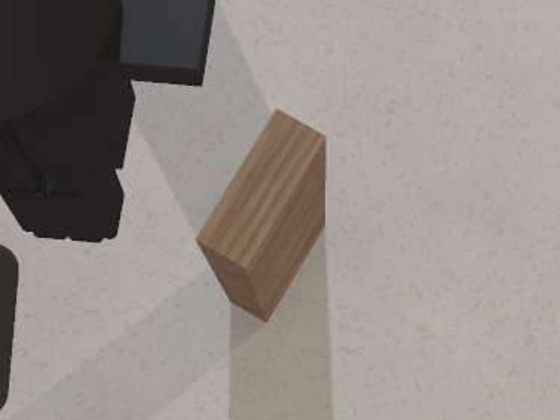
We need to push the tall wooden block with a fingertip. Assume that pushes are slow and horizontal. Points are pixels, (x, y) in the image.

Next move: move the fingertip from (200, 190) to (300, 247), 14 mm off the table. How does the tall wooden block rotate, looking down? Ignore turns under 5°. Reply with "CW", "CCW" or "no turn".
CW
